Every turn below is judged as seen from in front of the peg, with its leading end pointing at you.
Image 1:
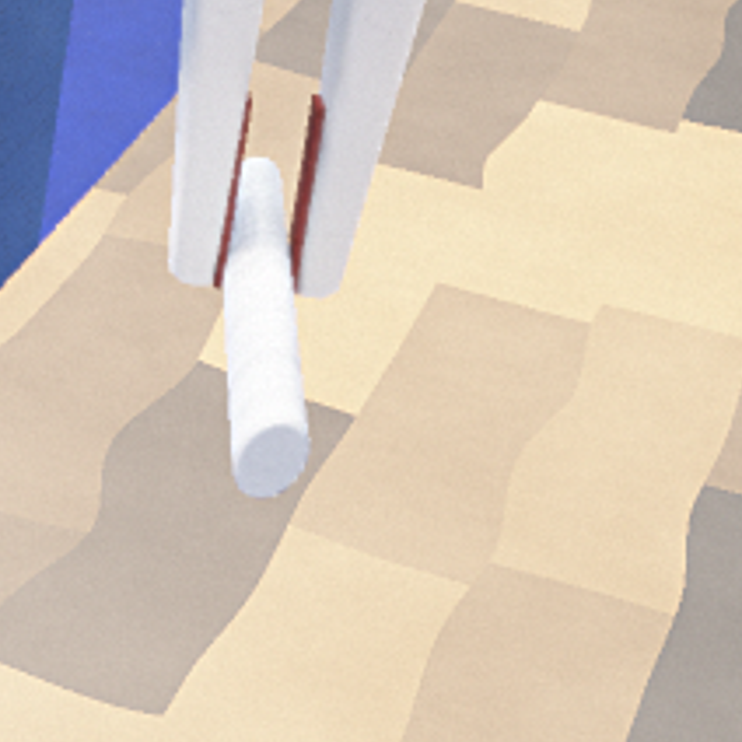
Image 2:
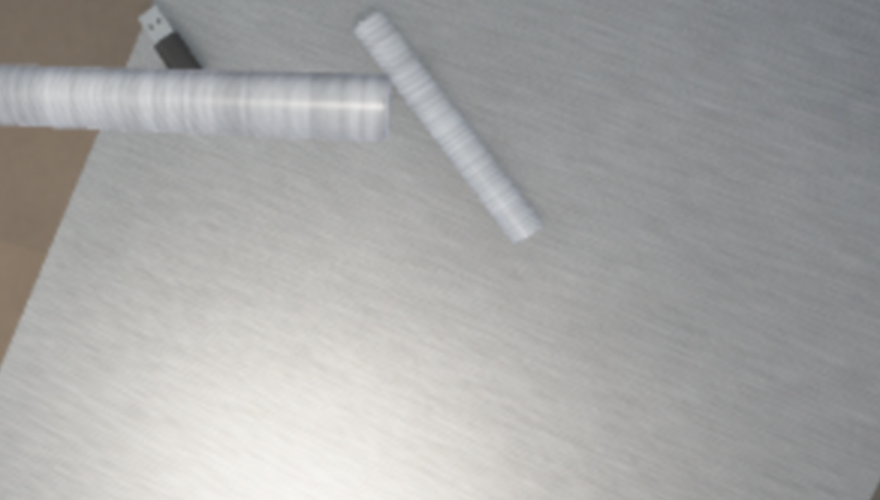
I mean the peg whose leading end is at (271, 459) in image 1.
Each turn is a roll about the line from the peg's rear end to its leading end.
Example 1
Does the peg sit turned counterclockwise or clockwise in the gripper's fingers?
clockwise
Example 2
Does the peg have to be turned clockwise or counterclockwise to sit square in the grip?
counterclockwise
